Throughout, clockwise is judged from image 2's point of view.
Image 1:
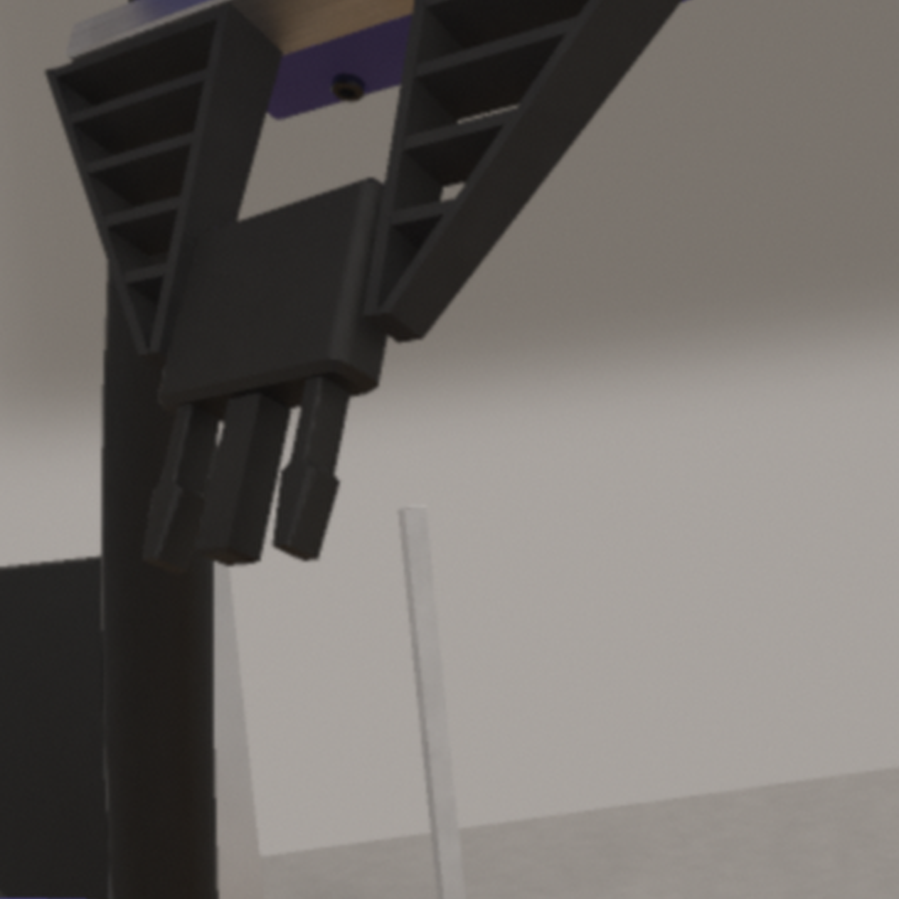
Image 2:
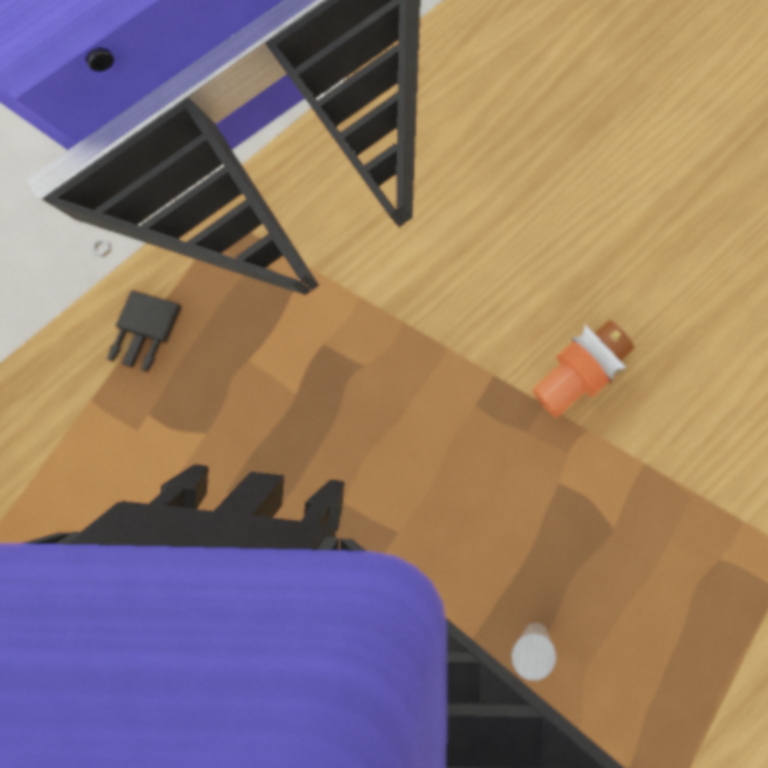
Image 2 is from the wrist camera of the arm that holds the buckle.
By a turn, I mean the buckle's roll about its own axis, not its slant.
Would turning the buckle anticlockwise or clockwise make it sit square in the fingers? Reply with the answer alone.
Anticlockwise
